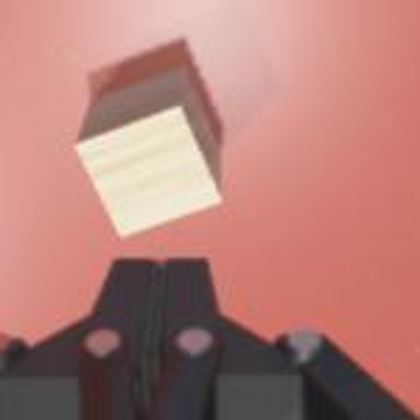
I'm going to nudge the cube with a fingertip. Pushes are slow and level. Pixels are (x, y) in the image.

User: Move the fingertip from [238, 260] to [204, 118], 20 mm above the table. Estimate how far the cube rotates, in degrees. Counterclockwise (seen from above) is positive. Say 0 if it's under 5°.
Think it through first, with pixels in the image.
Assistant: In the image, it goes mostly up.
The center of mass is at [153, 148]. Projected to the push's height, it's at [151, 155].
The push's line passes right of the center of mass.
Pushing up, right of the center of mass, turns it counterclockwise.
Answer: 60
